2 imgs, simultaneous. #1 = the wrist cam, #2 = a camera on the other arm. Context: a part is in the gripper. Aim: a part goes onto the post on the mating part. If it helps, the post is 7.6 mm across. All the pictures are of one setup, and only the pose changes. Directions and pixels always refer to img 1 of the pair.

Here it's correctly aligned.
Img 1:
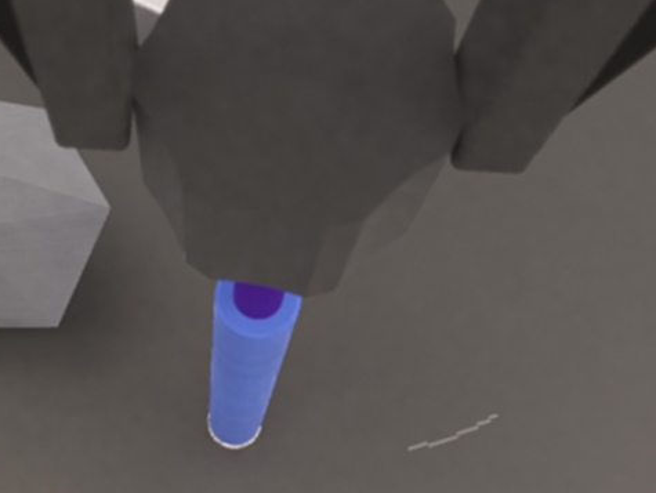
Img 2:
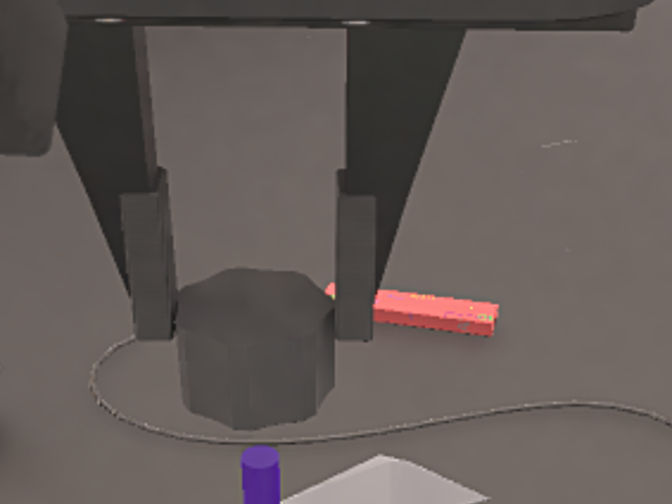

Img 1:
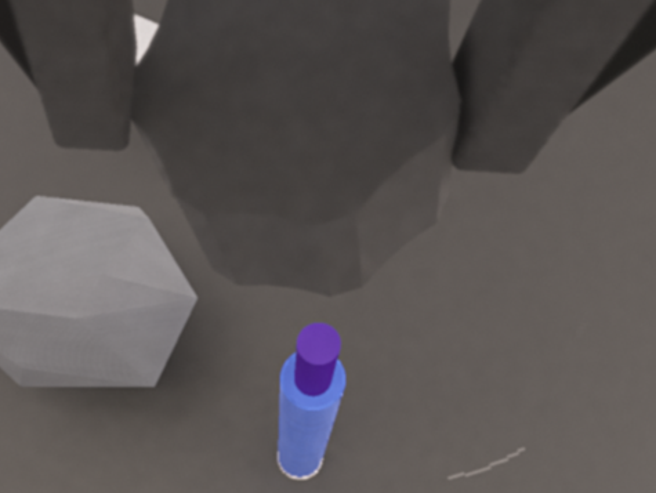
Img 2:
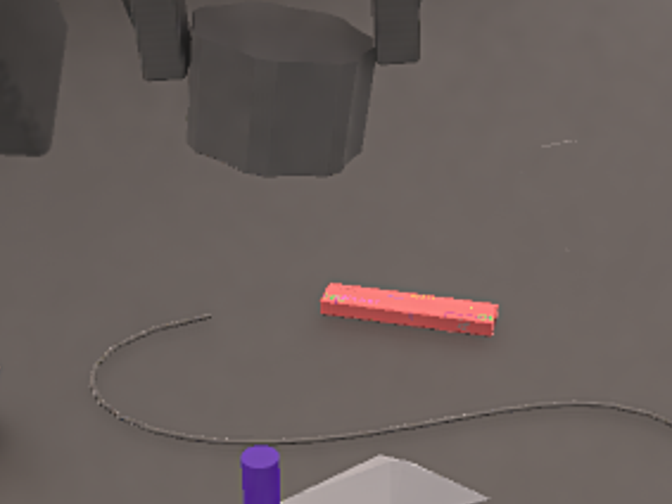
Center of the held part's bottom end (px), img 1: x=307, y=168
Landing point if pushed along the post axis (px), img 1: x=294, y=343
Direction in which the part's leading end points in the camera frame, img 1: [0.21, 0.23, 0.95]

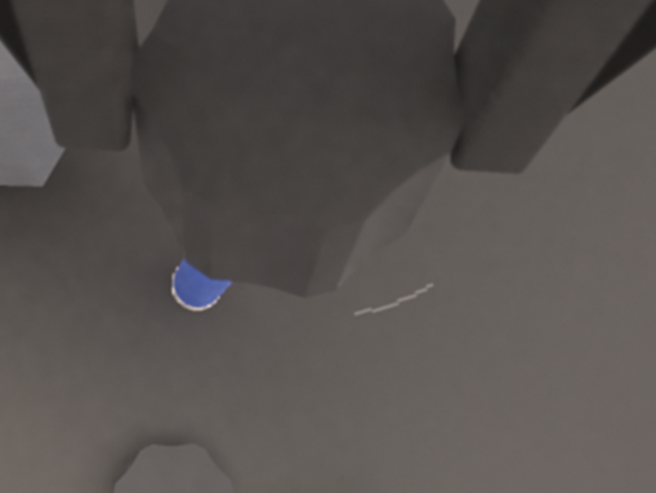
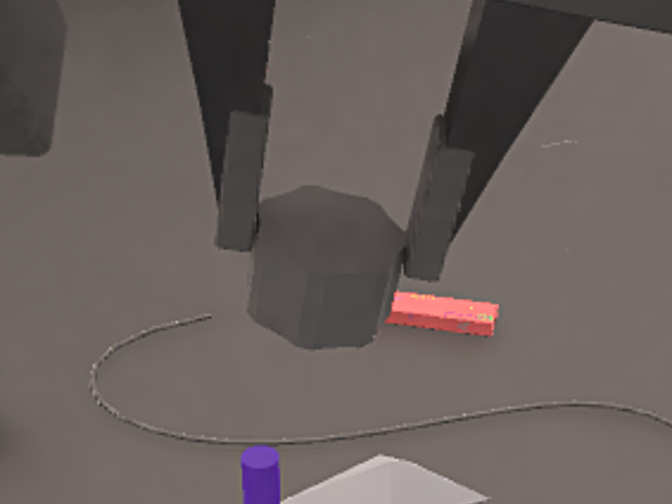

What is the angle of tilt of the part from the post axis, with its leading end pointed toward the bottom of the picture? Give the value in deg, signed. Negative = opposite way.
8
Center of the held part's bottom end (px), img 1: x=282, y=167
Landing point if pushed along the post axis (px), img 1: x=237, y=228
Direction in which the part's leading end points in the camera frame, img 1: [0.01, 0.22, 0.98]
